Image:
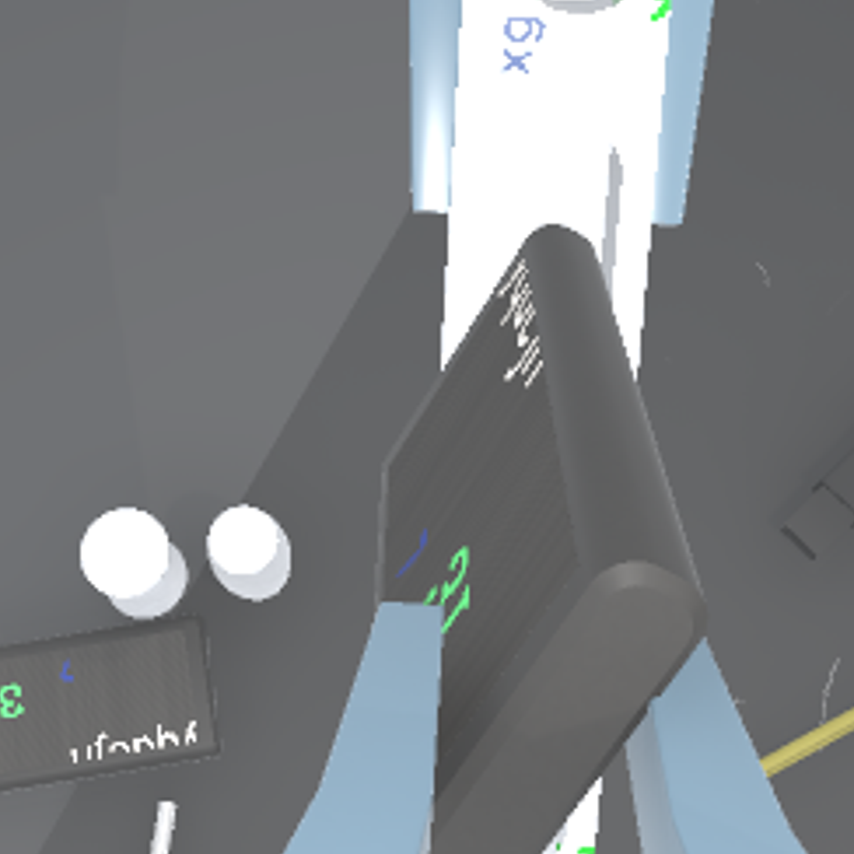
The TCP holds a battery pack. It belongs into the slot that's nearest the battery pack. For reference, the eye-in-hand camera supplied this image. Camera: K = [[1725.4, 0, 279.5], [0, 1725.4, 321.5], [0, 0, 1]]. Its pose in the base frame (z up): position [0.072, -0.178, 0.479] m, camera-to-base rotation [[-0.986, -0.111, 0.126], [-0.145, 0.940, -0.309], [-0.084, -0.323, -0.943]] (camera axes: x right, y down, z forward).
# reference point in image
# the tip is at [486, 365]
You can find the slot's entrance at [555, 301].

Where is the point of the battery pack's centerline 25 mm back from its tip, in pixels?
[494, 457]
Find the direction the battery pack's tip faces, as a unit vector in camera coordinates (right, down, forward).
[0.08, -0.33, 0.94]
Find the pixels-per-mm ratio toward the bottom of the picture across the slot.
8.4
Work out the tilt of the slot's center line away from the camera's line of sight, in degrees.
14°
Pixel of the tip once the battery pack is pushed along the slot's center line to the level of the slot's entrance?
[486, 338]
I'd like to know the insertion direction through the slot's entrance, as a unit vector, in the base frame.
[0.03, -0.55, -0.83]
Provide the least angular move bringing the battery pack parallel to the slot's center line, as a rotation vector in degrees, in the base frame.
[4, 2, -1]
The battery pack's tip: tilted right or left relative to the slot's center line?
Left
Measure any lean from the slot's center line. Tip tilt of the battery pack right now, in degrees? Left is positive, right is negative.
+2°
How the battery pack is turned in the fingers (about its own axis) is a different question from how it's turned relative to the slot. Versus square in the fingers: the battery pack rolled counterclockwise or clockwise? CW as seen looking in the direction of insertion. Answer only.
Clockwise
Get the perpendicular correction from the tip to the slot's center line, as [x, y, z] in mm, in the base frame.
[-7.4, -4.6, 2.7]
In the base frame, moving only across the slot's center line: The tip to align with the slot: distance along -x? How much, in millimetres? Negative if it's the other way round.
7
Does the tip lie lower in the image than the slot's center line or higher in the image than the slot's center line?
Lower
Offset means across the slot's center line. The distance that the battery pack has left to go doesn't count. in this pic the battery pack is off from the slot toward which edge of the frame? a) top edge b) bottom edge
b
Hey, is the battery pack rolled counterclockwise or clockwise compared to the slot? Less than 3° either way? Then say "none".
Clockwise
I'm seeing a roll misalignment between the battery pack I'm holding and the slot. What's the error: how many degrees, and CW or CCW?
27° CW
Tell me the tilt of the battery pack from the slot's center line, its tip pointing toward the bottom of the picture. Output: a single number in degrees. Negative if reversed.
-5
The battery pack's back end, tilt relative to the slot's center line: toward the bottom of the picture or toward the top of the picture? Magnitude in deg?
Down, 5°
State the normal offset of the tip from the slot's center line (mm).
9 mm
